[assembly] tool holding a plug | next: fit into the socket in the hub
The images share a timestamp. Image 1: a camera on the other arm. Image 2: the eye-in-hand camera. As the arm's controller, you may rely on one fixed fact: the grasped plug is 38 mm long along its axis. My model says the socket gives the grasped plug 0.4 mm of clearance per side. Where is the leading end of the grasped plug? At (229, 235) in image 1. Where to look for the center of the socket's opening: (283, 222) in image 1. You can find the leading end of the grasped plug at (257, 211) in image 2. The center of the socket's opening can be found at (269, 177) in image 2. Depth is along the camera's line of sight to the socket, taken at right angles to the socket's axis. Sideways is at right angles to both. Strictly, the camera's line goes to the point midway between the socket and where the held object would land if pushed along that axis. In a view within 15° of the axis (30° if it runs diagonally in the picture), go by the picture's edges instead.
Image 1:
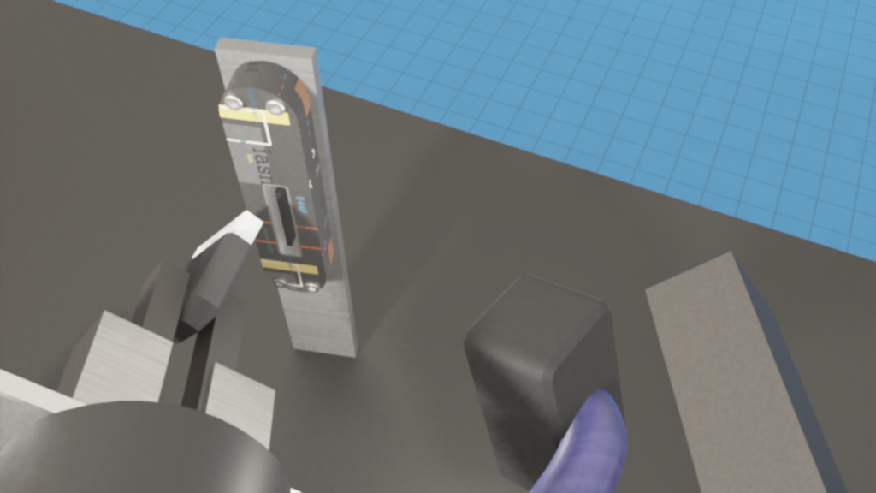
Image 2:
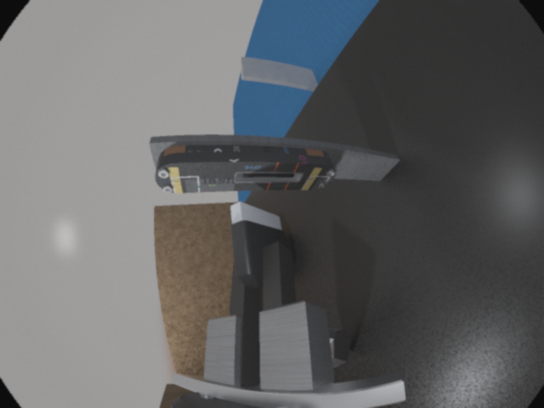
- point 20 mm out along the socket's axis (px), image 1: (265, 271)
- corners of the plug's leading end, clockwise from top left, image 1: (198, 247), (246, 209), (263, 221), (213, 258)
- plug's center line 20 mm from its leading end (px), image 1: (200, 285)
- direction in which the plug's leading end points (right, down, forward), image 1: [0.27, -0.75, 0.60]
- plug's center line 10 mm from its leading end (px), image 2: (260, 229)
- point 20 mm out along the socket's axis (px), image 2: (278, 211)
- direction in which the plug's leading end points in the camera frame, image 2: [-0.16, -0.92, 0.36]
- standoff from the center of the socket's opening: 12.5 mm
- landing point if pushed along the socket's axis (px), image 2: (253, 192)
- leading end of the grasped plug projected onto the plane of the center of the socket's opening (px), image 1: (241, 205)
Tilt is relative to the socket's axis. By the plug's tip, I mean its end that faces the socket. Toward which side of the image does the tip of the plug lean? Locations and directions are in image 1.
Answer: Right
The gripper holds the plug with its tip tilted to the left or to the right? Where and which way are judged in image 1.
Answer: The tip is tilted to the right.
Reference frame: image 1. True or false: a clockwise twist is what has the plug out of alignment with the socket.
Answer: True
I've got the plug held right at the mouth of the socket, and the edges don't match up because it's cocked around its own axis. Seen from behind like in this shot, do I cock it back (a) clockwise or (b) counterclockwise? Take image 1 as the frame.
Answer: b
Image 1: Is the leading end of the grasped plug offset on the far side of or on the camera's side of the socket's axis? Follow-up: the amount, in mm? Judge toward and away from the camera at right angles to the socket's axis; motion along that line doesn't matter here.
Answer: 0.8 mm to the camera's side
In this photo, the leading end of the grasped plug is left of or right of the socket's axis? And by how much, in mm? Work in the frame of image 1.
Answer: 14.2 mm left
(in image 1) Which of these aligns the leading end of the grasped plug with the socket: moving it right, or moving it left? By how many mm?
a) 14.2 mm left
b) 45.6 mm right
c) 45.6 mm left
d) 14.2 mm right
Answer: d
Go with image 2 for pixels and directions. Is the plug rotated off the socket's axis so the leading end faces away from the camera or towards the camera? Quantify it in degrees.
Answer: 6° towards
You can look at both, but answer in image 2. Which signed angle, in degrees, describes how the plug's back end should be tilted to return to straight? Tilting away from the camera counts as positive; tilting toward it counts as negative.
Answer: -6°
